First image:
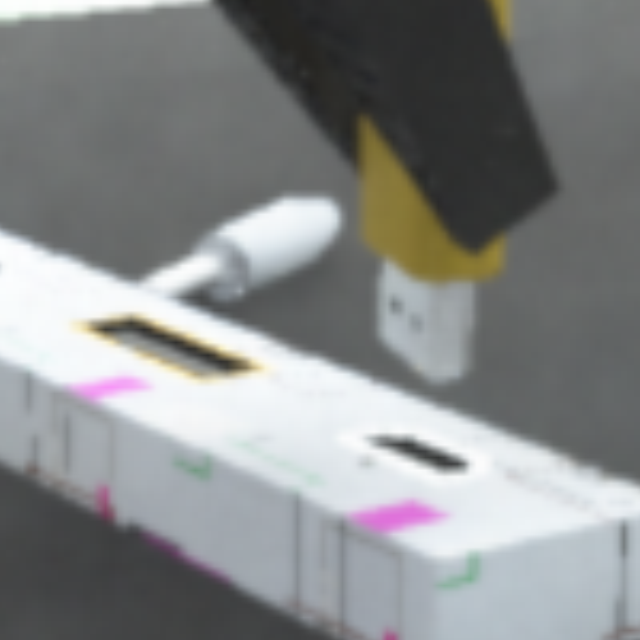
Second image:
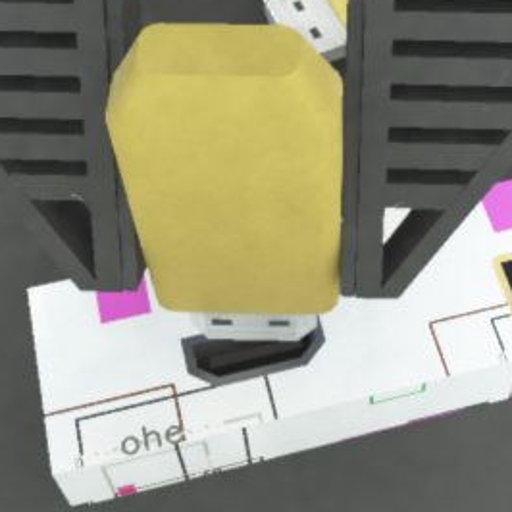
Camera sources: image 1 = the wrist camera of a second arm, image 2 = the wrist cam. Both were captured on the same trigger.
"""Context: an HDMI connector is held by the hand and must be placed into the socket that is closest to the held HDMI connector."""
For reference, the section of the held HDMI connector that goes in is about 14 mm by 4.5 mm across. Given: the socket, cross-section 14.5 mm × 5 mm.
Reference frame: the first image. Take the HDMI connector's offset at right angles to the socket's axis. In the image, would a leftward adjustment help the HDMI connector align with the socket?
Yes
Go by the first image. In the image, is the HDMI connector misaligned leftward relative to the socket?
No
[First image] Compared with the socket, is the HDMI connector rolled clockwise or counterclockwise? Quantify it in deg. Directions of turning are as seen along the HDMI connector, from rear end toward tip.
16° clockwise
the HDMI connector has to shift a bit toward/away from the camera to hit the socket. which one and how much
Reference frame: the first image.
toward, 0.7 mm
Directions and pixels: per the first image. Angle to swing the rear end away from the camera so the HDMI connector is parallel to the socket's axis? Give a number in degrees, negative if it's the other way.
0
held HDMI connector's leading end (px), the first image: (429, 359)
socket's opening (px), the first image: (420, 453)
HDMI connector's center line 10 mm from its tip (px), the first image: (430, 247)
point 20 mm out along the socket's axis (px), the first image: (423, 230)
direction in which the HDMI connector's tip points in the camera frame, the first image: [0.05, 0.90, 0.43]
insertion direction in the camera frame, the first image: [0.05, 0.90, 0.43]
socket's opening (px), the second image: (255, 349)
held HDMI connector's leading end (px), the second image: (254, 322)
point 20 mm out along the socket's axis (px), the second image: (243, 262)
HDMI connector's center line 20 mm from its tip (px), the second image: (241, 225)
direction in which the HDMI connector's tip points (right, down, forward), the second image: [0.01, 0.55, 0.84]
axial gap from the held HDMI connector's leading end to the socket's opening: 8.4 mm
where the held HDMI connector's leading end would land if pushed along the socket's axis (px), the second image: (258, 355)
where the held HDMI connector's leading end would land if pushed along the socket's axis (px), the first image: (428, 450)
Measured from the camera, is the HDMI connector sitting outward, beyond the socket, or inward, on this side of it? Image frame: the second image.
Inward
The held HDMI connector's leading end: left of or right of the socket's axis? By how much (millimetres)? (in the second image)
0.3 mm right
